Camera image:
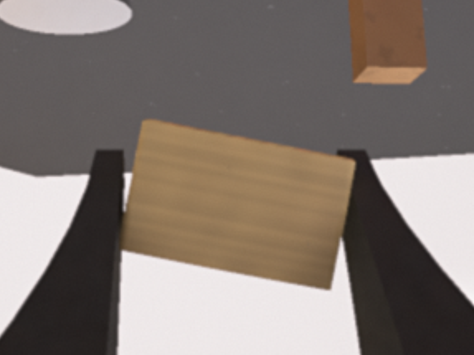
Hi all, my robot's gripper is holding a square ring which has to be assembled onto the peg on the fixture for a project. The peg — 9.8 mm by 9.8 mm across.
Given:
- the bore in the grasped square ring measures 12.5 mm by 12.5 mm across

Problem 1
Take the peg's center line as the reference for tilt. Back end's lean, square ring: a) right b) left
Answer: b

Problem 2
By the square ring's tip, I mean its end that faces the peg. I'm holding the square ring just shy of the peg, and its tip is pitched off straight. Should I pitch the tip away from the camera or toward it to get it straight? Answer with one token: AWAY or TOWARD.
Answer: AWAY

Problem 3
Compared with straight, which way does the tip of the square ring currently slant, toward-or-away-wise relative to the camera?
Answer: Toward the camera

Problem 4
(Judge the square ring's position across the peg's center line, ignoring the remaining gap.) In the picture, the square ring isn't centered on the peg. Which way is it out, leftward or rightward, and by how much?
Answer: Leftward, 23 mm

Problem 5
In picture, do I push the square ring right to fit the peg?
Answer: Yes

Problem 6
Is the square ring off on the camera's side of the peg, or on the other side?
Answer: the camera's side

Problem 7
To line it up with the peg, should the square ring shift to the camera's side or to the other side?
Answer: the other side
